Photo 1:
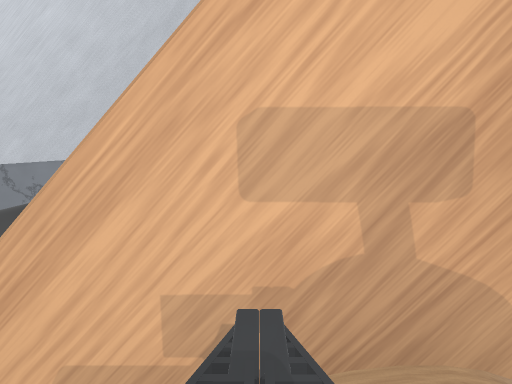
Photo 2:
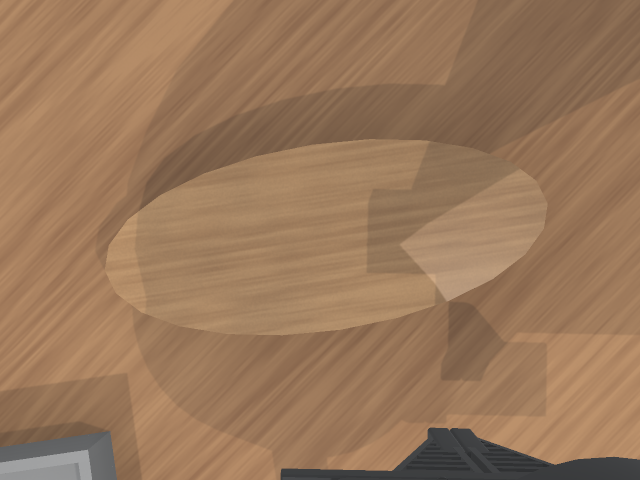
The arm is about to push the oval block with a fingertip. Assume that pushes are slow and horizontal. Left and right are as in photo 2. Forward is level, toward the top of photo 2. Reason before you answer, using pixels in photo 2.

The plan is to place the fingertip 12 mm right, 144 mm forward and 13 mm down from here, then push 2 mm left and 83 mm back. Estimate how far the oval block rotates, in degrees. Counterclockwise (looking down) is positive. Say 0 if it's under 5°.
Center of mass: (326, 237)
Path: (473, 49) to (470, 267)
Looking along the push, its line passes 54 mm left of the center of mass.
Pushing on the left turns it clockwise.
Answer: -28
